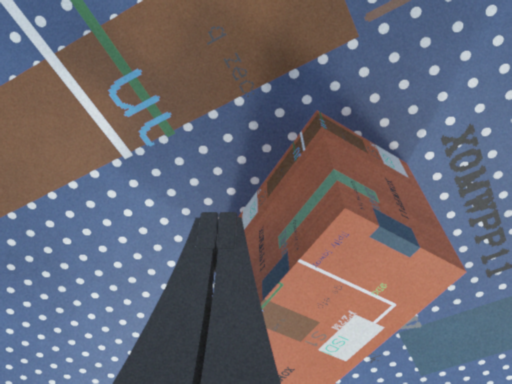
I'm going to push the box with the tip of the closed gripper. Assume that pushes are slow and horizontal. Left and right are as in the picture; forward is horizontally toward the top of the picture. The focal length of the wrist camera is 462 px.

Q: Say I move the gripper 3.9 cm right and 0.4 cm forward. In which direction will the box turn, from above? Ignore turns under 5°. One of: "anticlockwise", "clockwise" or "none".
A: clockwise

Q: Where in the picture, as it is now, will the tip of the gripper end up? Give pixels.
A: [351, 213]

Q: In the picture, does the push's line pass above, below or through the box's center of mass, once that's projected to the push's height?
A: Above it

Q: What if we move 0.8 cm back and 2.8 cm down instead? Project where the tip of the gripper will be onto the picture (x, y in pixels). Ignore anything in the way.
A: [224, 192]

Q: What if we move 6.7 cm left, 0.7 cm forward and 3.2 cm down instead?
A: [32, 154]

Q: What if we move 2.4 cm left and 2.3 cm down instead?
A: [154, 183]
